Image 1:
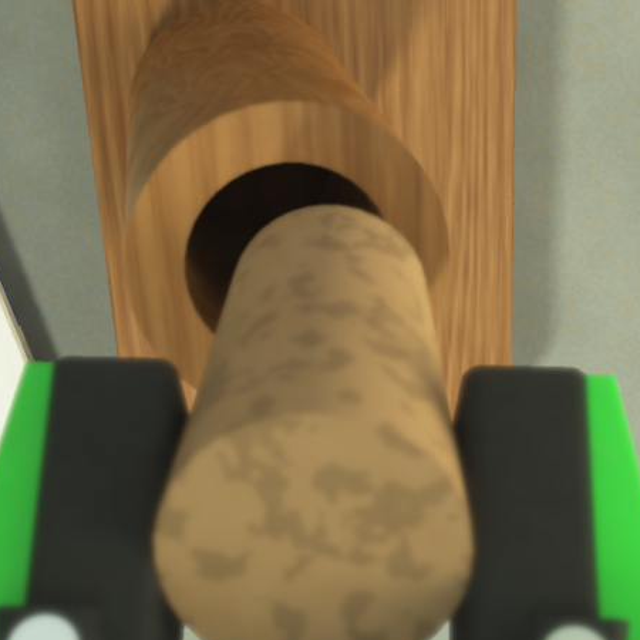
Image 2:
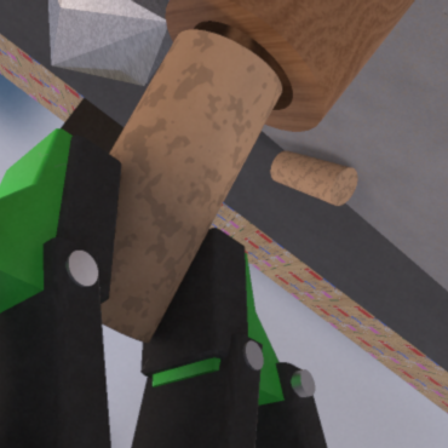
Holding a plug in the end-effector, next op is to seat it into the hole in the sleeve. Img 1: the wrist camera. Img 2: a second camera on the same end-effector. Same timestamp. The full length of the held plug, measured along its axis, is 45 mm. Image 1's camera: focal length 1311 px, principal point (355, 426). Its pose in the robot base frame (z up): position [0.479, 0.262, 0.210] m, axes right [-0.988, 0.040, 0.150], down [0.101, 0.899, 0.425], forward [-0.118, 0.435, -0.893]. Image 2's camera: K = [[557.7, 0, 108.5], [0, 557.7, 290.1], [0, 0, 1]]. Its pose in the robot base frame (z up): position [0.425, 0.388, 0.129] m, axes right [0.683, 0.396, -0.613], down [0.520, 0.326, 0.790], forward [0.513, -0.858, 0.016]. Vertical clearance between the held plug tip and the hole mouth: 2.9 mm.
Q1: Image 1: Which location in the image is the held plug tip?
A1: (329, 299)

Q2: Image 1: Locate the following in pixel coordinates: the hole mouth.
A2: (289, 265)

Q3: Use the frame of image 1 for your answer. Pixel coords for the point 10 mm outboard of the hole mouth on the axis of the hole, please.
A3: (301, 300)

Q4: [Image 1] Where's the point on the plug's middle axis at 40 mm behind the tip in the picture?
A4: (315, 515)

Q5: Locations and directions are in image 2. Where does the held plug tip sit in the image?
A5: (227, 66)

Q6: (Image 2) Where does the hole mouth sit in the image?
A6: (241, 68)

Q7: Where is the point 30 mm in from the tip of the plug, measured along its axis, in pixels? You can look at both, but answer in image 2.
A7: (137, 230)

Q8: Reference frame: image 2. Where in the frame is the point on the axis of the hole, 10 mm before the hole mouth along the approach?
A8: (204, 115)

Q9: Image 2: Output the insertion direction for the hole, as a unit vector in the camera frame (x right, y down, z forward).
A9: [0.61, -0.79, -0.02]

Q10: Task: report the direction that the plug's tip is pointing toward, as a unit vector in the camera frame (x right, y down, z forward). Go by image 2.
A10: [0.48, -0.87, -0.07]

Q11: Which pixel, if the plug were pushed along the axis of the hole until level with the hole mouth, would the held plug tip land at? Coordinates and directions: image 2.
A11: (239, 52)

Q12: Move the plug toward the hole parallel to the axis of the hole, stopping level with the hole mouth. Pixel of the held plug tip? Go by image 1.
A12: (325, 289)

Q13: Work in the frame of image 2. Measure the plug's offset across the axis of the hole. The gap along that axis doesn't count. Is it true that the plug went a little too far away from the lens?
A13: No

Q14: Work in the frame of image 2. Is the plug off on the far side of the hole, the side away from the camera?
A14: No

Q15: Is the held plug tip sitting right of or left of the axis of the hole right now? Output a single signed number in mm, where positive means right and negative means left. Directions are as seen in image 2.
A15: -1.8

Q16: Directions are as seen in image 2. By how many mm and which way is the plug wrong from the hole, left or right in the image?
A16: 1.8 mm left

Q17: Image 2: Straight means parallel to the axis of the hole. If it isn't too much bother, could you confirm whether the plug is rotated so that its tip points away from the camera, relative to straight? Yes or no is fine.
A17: No

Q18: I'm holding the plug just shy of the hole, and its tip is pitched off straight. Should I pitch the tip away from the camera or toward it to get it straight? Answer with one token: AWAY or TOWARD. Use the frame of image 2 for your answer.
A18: AWAY
